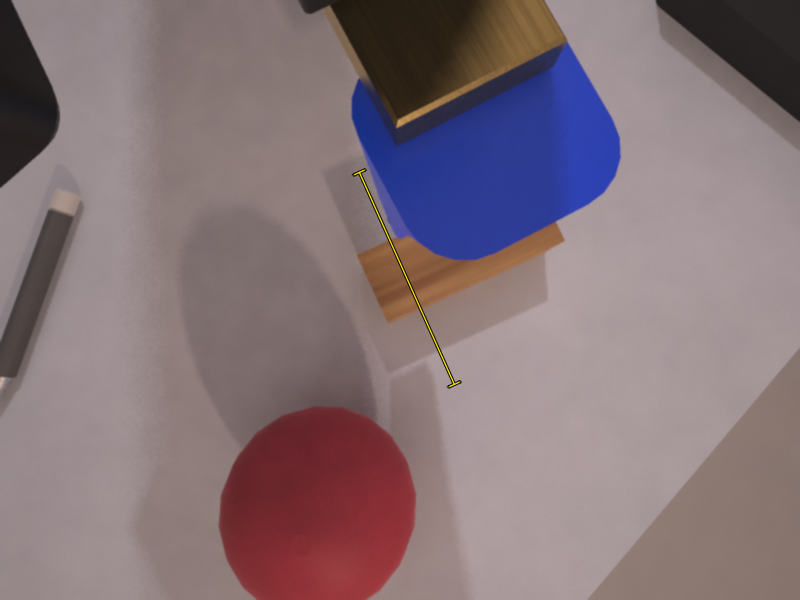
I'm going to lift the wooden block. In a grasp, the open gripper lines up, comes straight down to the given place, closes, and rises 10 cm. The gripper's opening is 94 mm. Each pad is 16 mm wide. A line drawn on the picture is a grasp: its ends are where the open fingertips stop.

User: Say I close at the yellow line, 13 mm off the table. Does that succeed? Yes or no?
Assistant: Yes
